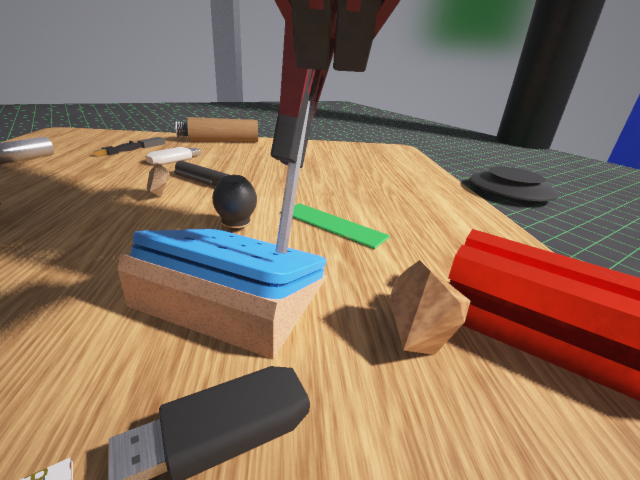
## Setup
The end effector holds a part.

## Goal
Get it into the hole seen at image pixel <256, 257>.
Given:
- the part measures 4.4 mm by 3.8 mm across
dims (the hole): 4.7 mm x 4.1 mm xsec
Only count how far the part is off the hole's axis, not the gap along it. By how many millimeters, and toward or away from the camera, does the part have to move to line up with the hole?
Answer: 4.7 mm away from the camera.
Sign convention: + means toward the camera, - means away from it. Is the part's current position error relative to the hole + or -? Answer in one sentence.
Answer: The error is +.
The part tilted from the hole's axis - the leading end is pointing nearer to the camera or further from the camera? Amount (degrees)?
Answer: 1 degree further
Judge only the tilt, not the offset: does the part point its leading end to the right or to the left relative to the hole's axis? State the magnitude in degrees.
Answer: 3 degrees right
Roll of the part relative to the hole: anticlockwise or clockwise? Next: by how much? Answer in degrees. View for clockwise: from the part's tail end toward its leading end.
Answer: Hard to tell from this view: probably between 0 degrees and 39 degrees anticlockwise. I'd look again from closer, or from another side.
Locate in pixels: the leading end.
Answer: (281, 252)
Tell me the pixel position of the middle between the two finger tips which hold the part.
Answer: (287, 162)
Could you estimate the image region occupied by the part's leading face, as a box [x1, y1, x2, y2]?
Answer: [275, 251, 286, 254]
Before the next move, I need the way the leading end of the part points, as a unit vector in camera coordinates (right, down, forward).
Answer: [-0.16, 0.98, 0.13]
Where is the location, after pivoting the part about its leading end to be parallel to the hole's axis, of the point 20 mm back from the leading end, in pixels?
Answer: (291, 199)
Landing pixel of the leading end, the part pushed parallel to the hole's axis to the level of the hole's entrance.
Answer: (278, 263)
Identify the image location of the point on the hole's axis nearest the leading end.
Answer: (258, 246)
